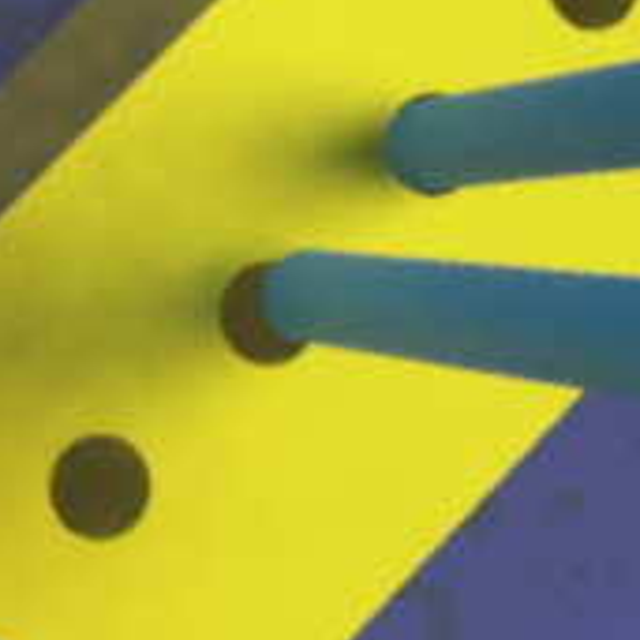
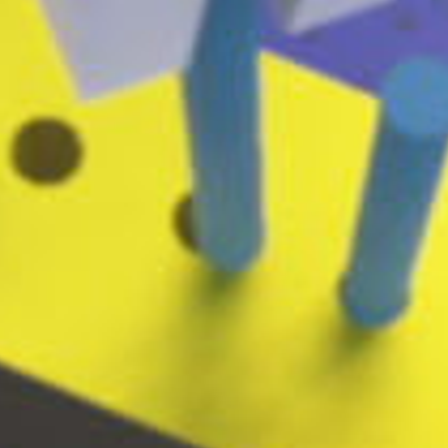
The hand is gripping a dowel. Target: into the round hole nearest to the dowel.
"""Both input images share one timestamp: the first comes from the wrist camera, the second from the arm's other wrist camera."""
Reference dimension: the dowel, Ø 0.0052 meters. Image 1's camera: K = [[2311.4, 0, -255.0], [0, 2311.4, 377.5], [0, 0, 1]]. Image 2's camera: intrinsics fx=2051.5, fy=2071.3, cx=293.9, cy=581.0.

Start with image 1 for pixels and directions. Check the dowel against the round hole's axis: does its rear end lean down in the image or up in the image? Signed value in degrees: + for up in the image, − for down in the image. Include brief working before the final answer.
Tip at (306, 295)
20 mm back along its center line: (498, 320)
If it were straight, that would be at (492, 292)
The difference has a component of 27.7 px down in the image
At about 21.19 px/mm, that's 27.7 / 21.19 = 1.3 mm
Its rear end leans asin(1.3 / 20) = 4° that way, so its tip points up in the image
Final answer: -4
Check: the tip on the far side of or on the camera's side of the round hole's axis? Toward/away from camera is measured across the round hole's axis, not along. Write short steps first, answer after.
Image 1: tip at (306, 295), round hole at (269, 313)
Image 2: tip at (232, 238), round hole at (209, 221)
Let g be the gap along the axis, d the offset away from image 1's camera, and s the offset downward in image 1
s ≈ -1.0 mm
In image 1 it looks 2.0 mm out along the axis: 0.41 g + 0.91 d + 0.01 s = 2.0
In image 2 it looks -1.2 mm out along the axis: 0.39 g - 0.83 d - 0.39 s = -1.2
Solving: g = 0.3 mm, d = 2.1 mm
Final answer: far side
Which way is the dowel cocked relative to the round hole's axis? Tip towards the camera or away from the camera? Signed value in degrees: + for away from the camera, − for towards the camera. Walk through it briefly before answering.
If it were straight, the dowel would be seen about 25° from end-on
It's seen about 27° from end-on
Its rear end leans 27 - 25 = 2° away from the camera, so its tip points towards the camera
Final answer: -2
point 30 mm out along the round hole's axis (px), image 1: (565, 313)
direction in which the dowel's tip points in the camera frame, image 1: [-0.22, -0.09, 0.97]
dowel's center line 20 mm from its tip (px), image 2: (223, 131)
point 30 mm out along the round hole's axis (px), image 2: (217, 26)
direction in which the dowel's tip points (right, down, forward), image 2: [0.00, 0.19, 0.98]
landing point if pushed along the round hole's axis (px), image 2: (231, 240)
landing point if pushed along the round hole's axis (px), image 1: (303, 295)
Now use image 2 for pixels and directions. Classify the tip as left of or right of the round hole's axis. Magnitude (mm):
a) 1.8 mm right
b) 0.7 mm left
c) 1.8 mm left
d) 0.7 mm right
a
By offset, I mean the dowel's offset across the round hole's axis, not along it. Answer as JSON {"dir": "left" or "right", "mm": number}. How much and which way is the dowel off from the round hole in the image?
{"dir": "right", "mm": 1.8}
